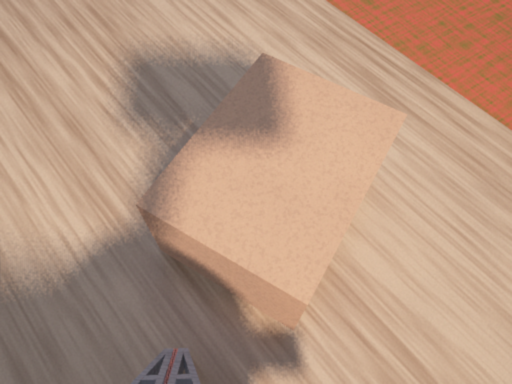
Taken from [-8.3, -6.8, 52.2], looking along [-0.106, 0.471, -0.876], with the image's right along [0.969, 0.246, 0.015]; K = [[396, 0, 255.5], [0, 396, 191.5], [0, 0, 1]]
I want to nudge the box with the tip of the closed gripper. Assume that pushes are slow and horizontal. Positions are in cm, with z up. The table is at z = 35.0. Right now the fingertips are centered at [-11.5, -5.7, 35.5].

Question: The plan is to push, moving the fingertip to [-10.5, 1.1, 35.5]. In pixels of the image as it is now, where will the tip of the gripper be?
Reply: [247, 212]

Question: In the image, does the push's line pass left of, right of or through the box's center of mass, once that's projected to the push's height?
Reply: Left of it

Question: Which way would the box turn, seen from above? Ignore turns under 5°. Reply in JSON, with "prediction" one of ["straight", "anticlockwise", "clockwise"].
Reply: {"prediction": "clockwise"}
